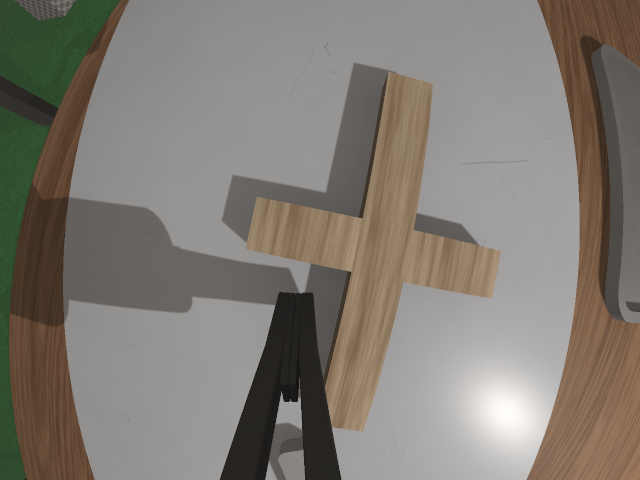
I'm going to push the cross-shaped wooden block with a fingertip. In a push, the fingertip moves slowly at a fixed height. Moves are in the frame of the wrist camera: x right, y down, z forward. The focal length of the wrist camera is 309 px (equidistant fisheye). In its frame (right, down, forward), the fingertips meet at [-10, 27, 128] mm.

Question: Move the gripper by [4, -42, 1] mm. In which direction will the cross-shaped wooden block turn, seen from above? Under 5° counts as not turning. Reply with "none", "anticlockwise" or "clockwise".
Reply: clockwise
